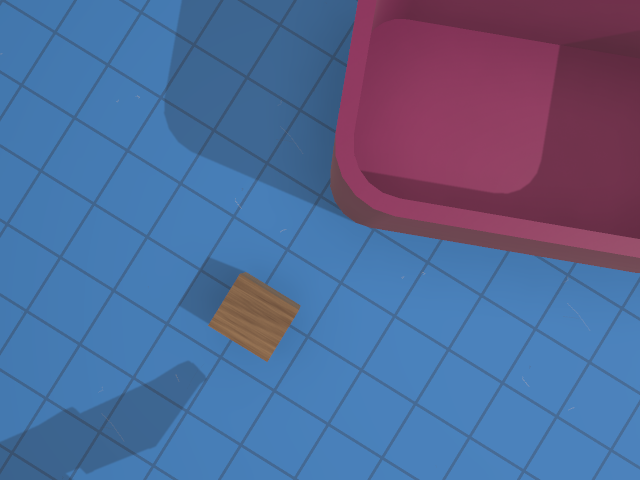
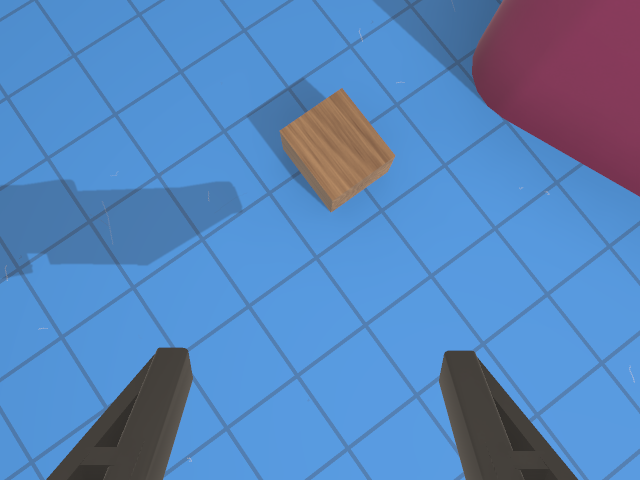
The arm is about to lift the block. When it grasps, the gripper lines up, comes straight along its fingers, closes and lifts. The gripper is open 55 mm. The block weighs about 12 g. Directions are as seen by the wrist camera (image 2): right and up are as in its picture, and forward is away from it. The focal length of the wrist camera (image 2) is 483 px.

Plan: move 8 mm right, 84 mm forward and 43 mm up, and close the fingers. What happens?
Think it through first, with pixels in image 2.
Open fingertips: (267, 200) and (406, 202)
Their height above the table: 9 mm
Way in: clear.
The fingers overlap it by 8 mm from their tips.
They meet a corner or a slope.
That's too steep for friction to hold.
Answer: It slips out as the fingers close.

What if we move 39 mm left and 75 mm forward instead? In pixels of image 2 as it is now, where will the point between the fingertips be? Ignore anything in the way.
(214, 313)

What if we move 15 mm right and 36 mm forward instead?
(366, 333)

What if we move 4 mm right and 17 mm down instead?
(332, 443)

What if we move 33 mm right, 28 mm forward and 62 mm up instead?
(435, 115)

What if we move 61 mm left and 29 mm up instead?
(37, 231)

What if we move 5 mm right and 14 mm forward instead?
(334, 350)

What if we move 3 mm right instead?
(328, 364)
